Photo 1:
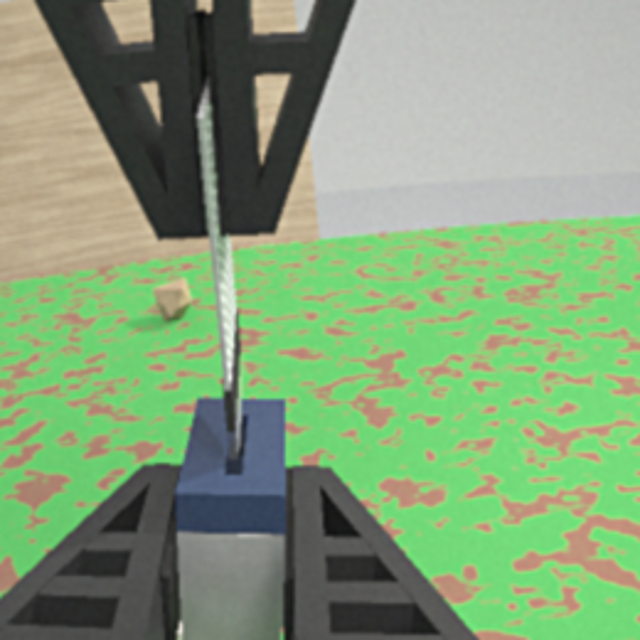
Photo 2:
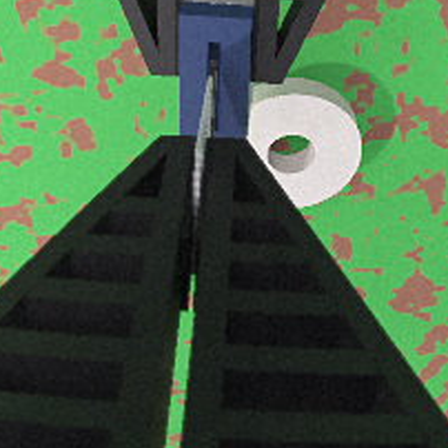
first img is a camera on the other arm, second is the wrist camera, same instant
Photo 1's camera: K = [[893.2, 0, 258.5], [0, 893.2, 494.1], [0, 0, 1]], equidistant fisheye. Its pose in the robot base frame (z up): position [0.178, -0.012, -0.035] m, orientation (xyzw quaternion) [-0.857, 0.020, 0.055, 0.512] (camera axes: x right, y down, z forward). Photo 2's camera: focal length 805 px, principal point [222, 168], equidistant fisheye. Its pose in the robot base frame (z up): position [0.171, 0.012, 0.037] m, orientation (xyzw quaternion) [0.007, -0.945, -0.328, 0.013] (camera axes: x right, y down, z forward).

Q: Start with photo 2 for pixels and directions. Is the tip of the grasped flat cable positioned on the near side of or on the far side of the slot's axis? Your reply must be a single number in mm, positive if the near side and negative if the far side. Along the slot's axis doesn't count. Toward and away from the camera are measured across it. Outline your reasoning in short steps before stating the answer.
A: Photo 2: tip at [211, 108], slot at [213, 89]
Photo 1: tip at [236, 412], slot at [236, 440]
Let g be the gap along the axis, d the offset away from photo 2's camera, and s the offset to the right in photo 2
s ≈ 0.4 mm
In photo 2 it looks 3.3 mm out along the axis: 0.55 g + 0.83 d = 3.3
In photo 1 it looks 3.5 mm out along the axis: 0.91 g + 0.41 d + 0.08 s = 3.5
Solving: g = 2.9 mm, d = 2.1 mm
Final answer: -2.1
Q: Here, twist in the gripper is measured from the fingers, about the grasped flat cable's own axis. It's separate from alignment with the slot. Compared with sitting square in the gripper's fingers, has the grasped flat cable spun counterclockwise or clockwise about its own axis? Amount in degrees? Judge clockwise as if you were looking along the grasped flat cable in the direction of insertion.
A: 0°
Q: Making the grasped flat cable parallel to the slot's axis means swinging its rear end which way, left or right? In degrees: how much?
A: Left, 1°
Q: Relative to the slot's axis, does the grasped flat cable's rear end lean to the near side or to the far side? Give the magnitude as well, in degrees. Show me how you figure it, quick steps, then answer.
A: If it were straight, the grasped flat cable would be seen about 35° from end-on
It's seen about 19° from end-on
Its rear end leans 35 - 19 = 16° to the near side, so its tip points to the far side
Final answer: Near side, 16°
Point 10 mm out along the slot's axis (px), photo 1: [236, 364]
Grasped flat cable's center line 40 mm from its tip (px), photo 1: [208, 100]
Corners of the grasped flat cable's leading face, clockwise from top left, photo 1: [234, 372], [243, 372], [238, 458], [229, 458]
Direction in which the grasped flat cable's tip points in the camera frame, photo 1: [0.06, 0.73, 0.68]
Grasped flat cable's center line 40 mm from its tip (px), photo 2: [196, 211]
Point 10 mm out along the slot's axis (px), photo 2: [206, 122]
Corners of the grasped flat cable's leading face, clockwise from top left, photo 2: [210, 59], [216, 59], [213, 154], [206, 154]
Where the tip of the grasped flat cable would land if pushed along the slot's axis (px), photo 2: [213, 99]
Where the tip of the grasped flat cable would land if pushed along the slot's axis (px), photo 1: [236, 433]
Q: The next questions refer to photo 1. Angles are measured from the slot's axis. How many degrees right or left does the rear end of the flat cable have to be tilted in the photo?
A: 4° right.
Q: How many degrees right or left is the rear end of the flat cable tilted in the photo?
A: 4° left.
